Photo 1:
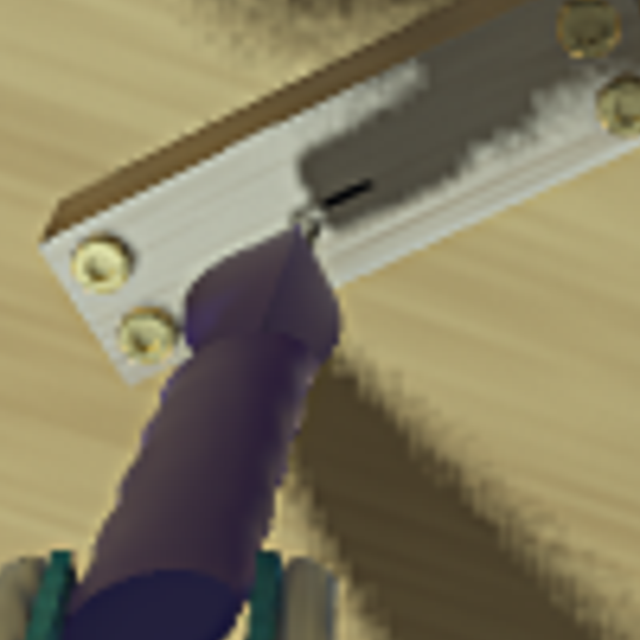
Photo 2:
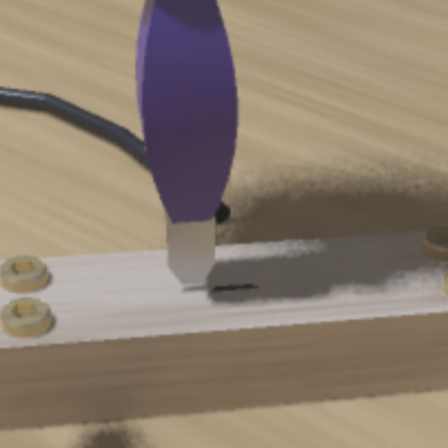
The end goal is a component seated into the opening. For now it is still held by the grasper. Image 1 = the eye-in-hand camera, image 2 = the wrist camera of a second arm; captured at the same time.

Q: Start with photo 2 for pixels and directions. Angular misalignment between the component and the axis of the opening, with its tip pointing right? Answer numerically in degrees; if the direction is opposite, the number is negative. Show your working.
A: Tip at (192, 283)
30 mm back along its center line: (184, 67)
If it were straight, that would be at (193, 73)
The difference has a component of 9.0 px left
At about 8.48 px/mm, that's 9.0 / 8.48 = 1.1 mm
Its rear end leans asin(1.1 / 30) = 2° that way, so its tip points right
So: +2
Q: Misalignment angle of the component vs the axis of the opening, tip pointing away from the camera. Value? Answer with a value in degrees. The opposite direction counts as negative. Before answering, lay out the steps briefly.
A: If it were straight, the component would be seen about 55° from end-on
It's seen about 59° from end-on
Its rear end leans 59 - 55 = 4° away from the camera, so its tip points toward the camera
So: -4
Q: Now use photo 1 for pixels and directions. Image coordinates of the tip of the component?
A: (299, 219)
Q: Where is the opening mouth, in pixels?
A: (347, 194)
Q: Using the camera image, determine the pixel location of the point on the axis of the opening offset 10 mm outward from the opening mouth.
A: (342, 230)
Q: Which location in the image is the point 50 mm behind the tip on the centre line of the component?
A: (222, 424)
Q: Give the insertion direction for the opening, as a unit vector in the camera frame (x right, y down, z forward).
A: [0.02, -0.48, 0.88]
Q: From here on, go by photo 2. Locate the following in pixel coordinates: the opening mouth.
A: (234, 287)
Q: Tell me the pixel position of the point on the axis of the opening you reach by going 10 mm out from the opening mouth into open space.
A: (236, 223)
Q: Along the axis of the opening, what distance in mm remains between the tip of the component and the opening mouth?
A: 1.1 mm
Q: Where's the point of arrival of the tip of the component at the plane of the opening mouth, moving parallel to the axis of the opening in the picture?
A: (192, 290)
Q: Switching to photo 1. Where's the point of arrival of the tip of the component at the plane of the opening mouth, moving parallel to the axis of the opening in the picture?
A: (299, 215)
